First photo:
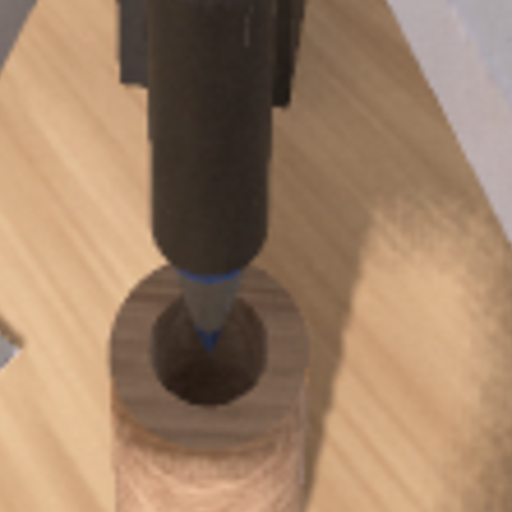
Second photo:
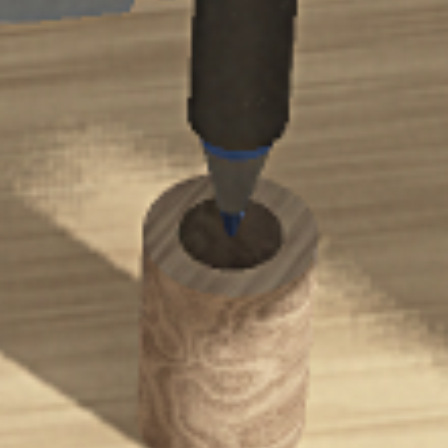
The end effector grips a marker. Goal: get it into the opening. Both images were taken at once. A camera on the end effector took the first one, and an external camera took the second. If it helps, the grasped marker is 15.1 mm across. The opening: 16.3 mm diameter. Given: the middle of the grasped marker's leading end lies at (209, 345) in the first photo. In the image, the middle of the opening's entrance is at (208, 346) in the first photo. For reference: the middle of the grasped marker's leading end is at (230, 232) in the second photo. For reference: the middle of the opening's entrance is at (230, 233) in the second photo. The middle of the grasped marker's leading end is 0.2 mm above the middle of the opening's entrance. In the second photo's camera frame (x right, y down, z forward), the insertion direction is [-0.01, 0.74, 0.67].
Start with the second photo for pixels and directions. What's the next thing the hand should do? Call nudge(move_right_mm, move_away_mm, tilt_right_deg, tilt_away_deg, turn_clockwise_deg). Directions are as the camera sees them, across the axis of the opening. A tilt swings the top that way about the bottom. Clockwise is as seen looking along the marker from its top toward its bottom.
nudge(0.0, 0.0, 0, 0, 0)
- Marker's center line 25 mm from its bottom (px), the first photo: (209, 218)
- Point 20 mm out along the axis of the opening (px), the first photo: (208, 245)
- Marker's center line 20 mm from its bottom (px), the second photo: (236, 137)
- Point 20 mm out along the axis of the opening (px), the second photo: (235, 138)
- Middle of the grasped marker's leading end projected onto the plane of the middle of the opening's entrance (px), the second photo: (230, 233)
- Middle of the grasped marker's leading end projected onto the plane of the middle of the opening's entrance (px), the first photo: (209, 346)
